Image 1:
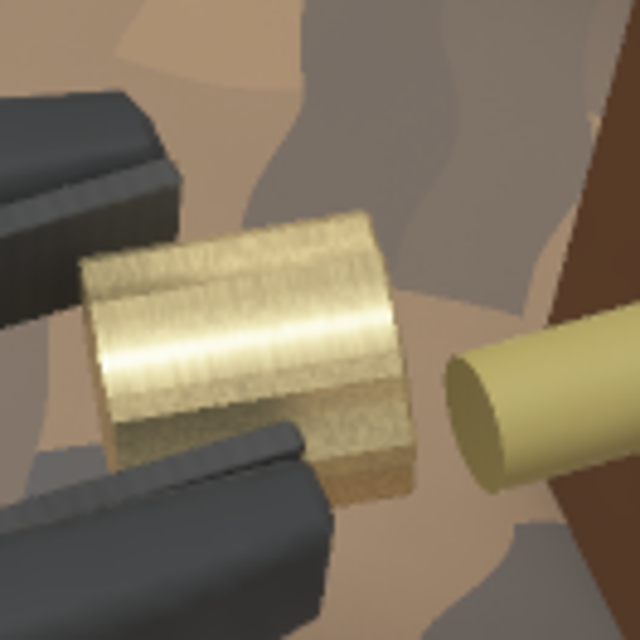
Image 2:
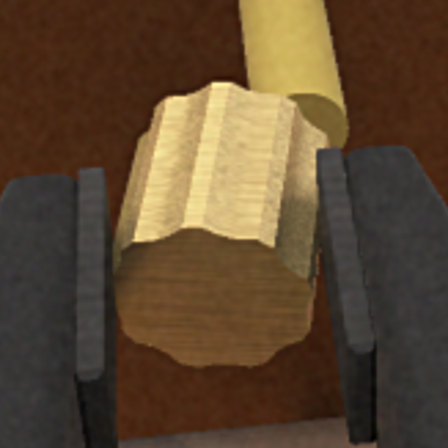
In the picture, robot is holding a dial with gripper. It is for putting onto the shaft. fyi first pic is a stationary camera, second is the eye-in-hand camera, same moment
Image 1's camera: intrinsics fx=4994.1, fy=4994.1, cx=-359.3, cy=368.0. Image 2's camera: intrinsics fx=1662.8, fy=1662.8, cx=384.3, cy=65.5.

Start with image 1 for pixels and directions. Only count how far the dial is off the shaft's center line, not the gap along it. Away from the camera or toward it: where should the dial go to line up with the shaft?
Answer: Toward it
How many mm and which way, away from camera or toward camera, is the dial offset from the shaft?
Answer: 2.5 mm away from the camera.
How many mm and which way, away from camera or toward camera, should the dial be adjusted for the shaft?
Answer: 2.5 mm toward the camera.
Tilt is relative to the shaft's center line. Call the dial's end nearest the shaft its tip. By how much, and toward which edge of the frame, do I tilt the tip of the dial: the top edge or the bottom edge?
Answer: 6° toward the top edge
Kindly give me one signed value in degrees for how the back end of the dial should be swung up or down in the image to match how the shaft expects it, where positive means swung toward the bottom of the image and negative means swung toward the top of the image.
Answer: +6°
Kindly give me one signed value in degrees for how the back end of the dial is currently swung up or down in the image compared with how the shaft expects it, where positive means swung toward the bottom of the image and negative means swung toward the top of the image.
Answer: -6°
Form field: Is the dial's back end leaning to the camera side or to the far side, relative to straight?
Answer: The back end leans 11° to the far side.
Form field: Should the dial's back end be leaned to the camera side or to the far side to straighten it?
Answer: The back end should be leaned 11° to the camera side.
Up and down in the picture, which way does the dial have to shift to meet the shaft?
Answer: Down
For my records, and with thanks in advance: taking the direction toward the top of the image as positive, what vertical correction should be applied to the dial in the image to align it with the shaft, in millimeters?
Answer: -5.3 mm
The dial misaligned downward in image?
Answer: No
